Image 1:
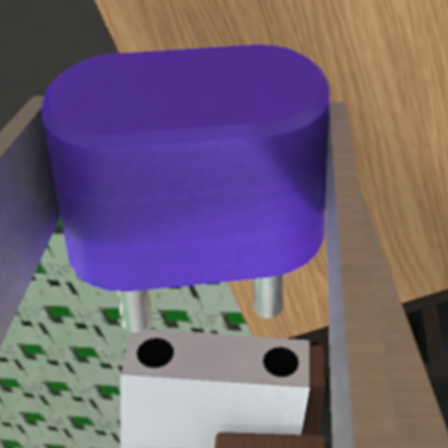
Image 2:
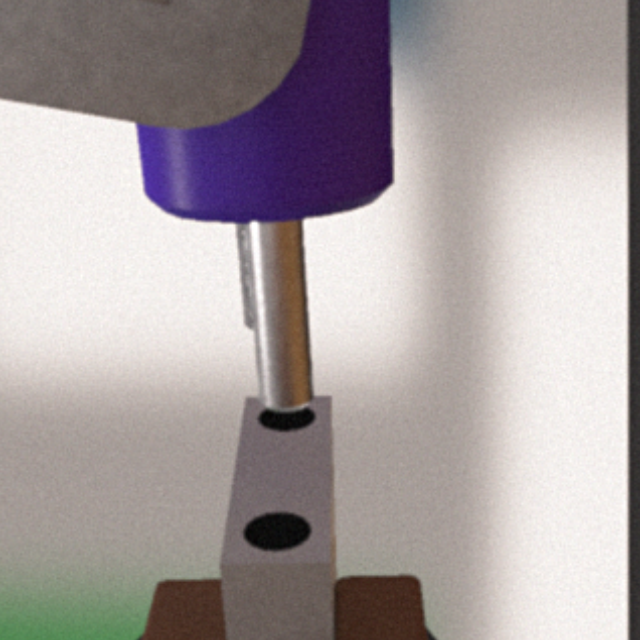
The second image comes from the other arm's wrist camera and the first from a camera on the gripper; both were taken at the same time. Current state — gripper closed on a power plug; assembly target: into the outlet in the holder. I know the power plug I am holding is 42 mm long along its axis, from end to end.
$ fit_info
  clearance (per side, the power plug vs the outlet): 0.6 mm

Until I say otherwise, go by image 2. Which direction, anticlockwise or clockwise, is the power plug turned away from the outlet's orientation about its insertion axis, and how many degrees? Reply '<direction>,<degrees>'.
anticlockwise,8
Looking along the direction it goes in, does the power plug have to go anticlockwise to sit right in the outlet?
No
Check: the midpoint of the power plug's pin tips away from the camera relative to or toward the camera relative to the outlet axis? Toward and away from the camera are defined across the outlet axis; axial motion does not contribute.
Away
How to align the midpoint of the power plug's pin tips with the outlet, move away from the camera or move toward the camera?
Toward
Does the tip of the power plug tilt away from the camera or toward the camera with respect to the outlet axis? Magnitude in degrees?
Toward, 6°
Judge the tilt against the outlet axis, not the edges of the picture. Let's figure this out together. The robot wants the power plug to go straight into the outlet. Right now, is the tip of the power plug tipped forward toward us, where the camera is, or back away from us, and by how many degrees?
Forward toward us, 6 degrees.
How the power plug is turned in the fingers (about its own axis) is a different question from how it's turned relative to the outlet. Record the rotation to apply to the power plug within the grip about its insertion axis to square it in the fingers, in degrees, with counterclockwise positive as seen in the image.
-8°
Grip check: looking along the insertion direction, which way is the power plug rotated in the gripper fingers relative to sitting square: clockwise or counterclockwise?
Counterclockwise
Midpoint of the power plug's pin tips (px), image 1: (203, 315)
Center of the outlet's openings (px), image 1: (218, 357)
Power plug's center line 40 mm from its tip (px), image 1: (188, 96)
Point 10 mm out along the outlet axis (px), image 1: (222, 312)
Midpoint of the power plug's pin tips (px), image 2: (276, 361)
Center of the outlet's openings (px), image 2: (282, 469)
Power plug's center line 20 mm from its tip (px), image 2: (258, 123)
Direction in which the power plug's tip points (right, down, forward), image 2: [0.04, 0.90, 0.43]
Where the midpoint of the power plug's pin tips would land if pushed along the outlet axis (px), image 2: (281, 453)
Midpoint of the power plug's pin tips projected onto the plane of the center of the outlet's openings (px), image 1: (200, 357)
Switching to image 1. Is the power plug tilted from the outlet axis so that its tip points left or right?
Right
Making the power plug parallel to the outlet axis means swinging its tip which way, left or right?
Left
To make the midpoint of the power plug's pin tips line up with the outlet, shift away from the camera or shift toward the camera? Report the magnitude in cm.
Away, 0.01 cm
